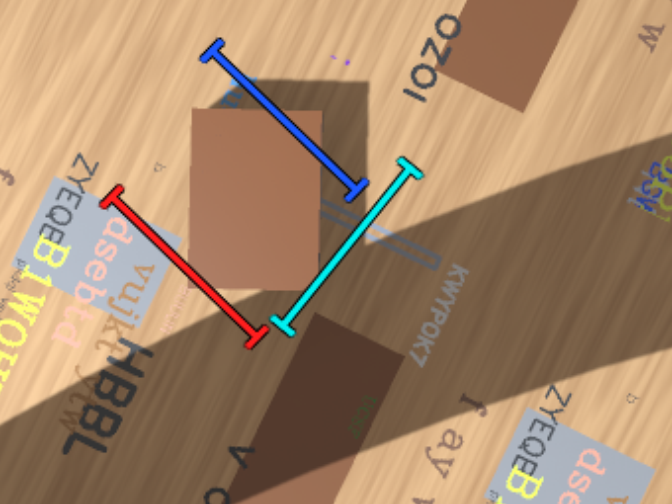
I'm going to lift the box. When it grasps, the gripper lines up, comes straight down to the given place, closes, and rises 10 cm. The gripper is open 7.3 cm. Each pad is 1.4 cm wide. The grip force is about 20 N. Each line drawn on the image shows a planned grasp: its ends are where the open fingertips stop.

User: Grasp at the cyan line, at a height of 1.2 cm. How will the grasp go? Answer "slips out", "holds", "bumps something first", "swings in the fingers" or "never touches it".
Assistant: slips out
